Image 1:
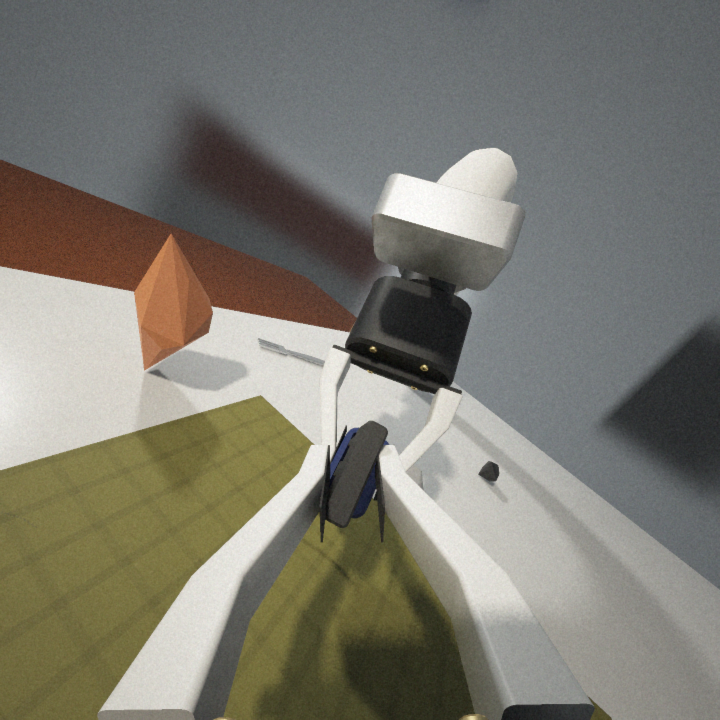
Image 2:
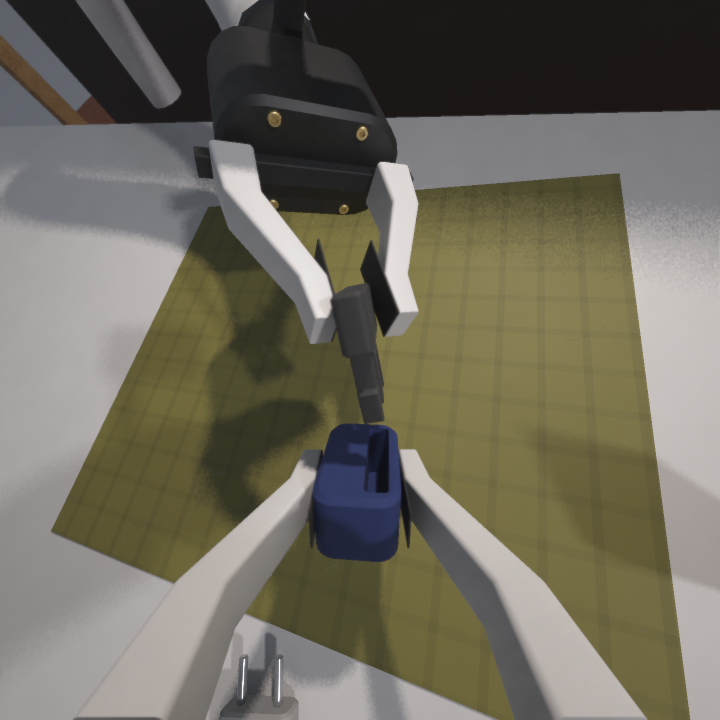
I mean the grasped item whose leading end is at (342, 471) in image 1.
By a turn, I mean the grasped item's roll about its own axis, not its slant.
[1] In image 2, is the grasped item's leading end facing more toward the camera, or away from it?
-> Away
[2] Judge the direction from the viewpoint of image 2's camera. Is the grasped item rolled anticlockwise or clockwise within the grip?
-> Clockwise
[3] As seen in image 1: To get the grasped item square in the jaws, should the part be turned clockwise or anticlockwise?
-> Anticlockwise
